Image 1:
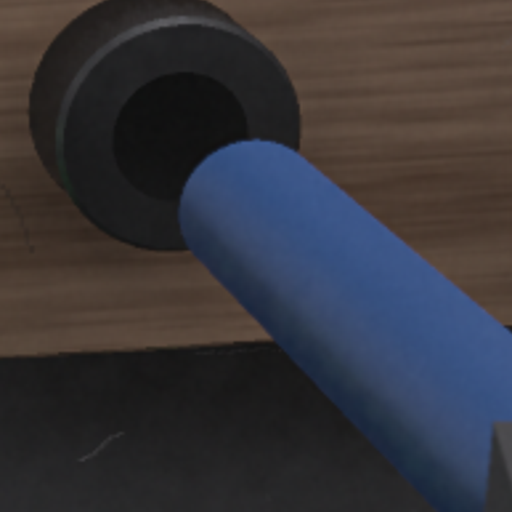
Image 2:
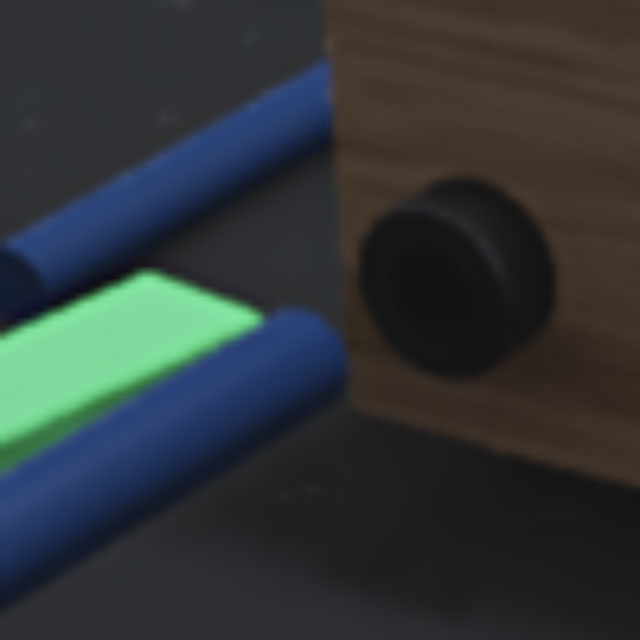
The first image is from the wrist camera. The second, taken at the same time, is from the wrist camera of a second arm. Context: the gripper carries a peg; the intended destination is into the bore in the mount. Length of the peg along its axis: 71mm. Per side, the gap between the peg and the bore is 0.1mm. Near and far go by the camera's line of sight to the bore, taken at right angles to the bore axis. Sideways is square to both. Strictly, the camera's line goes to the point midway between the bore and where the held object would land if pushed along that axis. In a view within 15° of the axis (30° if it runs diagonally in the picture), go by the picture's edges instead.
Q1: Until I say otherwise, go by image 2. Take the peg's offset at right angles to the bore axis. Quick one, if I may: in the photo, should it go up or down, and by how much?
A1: Down, 1.2 mm
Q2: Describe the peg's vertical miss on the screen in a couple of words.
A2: Too far up
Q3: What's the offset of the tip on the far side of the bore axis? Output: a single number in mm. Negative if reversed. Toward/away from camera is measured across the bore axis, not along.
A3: 0.2
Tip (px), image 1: (251, 210)
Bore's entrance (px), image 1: (180, 137)
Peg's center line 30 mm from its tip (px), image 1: (463, 409)
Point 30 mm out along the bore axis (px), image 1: (355, 311)
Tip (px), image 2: (305, 358)
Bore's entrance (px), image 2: (432, 294)
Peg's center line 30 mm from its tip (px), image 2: (51, 512)
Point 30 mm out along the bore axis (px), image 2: (203, 442)
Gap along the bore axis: 16.0 mm
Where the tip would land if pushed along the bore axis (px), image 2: (423, 283)
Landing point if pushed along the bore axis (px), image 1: (167, 125)
